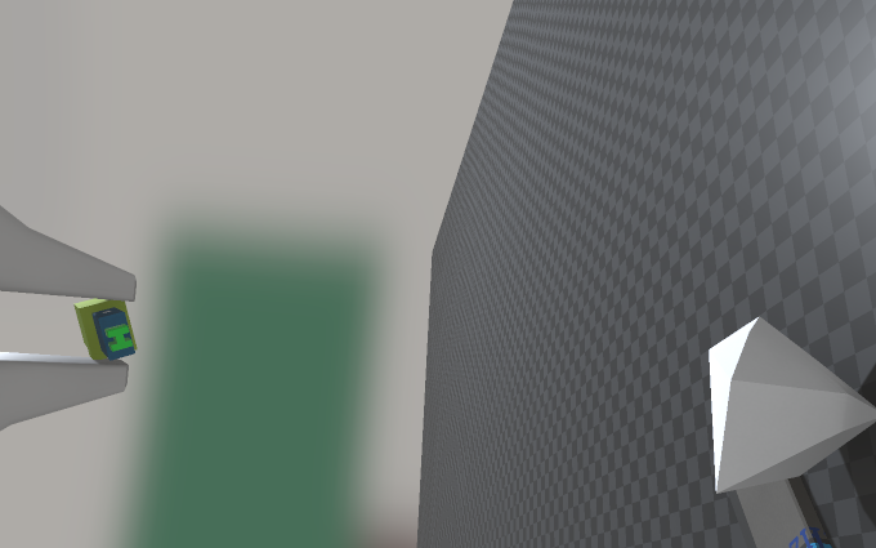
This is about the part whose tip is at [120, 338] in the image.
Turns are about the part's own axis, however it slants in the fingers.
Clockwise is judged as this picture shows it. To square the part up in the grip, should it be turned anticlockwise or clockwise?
clockwise

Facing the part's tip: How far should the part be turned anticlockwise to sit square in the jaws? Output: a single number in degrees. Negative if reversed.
-20

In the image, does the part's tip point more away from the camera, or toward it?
toward
